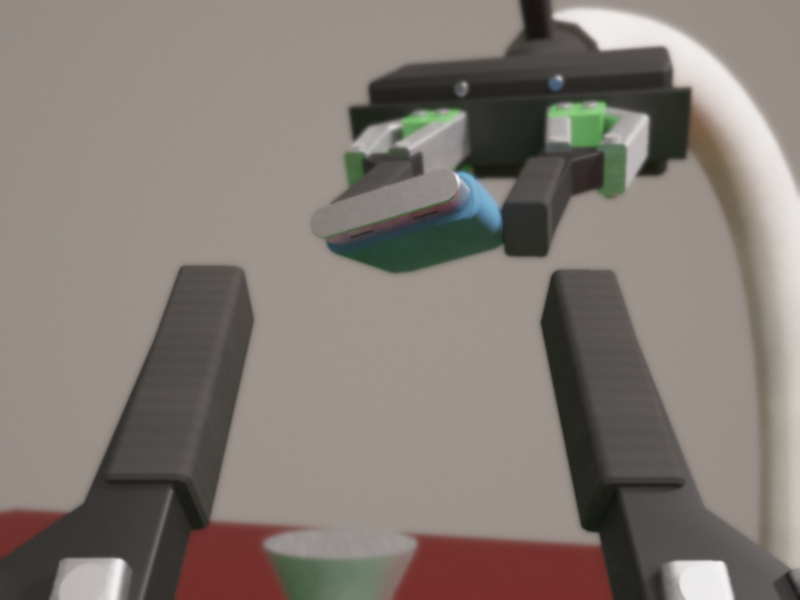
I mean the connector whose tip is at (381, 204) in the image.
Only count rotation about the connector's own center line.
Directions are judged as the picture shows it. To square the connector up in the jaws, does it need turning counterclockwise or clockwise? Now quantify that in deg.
16.5° clockwise

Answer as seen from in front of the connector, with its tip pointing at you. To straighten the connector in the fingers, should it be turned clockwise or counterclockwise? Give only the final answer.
clockwise

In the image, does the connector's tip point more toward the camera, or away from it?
toward

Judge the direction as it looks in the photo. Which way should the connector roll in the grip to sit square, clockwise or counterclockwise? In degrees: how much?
16.5° clockwise
